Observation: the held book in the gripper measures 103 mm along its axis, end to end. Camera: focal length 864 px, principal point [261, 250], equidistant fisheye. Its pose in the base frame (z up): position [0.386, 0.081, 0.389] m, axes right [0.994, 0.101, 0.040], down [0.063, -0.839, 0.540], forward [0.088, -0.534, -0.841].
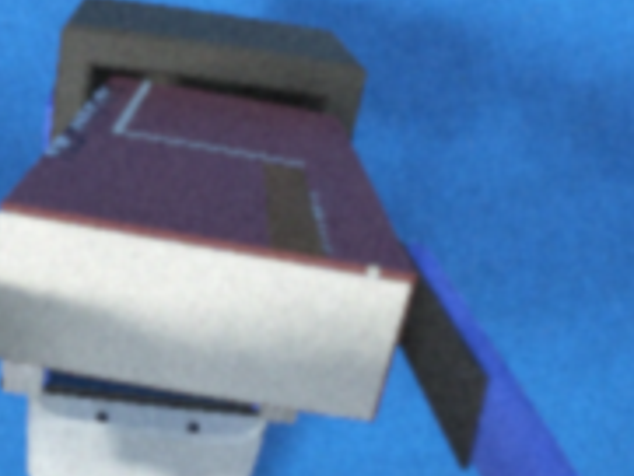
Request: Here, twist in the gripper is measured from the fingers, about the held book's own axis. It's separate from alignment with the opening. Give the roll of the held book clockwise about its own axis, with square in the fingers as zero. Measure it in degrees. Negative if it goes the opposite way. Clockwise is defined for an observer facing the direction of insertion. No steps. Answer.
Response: 10

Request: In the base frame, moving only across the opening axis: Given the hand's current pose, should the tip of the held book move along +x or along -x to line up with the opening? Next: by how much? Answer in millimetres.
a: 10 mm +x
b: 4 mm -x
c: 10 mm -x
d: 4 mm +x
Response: b

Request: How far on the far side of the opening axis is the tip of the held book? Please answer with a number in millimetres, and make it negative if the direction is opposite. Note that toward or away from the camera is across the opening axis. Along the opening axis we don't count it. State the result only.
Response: 2

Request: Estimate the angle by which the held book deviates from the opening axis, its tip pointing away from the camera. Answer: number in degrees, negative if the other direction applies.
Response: 5

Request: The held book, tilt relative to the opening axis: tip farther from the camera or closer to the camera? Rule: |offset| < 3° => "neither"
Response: farther

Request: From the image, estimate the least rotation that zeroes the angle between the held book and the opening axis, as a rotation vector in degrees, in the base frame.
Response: [4, 4, -1]

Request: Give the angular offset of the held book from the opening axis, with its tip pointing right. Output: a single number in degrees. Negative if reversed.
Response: 4

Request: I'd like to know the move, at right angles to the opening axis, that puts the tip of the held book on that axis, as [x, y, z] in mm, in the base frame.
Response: [-4.0, 0.9, 0.0]

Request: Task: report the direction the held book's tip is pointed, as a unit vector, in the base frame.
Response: [0.04, -0.21, -0.98]

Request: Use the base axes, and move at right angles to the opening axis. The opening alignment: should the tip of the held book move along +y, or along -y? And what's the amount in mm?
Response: +y, 1 mm
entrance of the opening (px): [201, 131]
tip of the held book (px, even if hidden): [217, 140]
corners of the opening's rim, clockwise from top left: [90, 65], [325, 99], [305, 195], [79, 165]
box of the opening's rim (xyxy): [79, 65, 325, 195]
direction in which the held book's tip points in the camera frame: [-0.02, -0.35, 0.94]

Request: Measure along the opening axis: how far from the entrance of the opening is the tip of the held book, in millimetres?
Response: Unclear from this far: probably 0 to 10 mm. A closer look would settle it.
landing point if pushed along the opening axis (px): [217, 136]
